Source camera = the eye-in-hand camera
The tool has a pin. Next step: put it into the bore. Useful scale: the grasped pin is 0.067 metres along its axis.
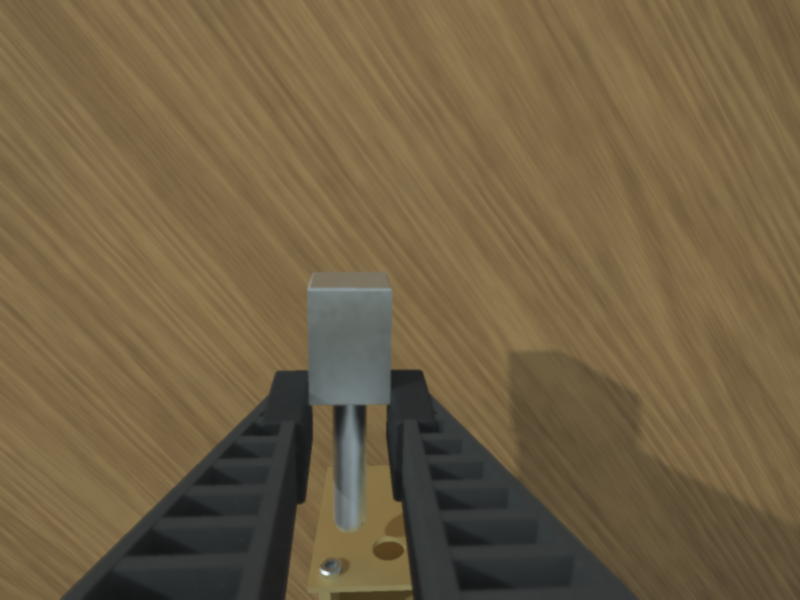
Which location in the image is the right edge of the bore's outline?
[404, 546]
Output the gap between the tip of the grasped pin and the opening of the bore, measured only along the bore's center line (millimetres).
8.1 mm
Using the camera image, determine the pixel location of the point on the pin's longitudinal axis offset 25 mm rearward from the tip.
[349, 443]
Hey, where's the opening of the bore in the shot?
[388, 548]
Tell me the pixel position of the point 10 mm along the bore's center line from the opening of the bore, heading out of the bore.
[387, 518]
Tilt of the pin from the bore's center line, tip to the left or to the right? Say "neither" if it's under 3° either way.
Left
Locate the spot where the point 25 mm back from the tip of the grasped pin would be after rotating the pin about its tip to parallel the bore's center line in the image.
[343, 449]
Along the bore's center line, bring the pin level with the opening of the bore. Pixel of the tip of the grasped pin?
[351, 553]
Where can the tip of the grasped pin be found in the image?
[349, 529]
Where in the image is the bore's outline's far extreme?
[387, 536]
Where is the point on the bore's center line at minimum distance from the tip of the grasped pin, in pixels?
[387, 524]
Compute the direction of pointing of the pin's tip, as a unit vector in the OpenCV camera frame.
[-0.02, 0.97, 0.26]
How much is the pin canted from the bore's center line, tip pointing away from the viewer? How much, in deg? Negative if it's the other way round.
-6
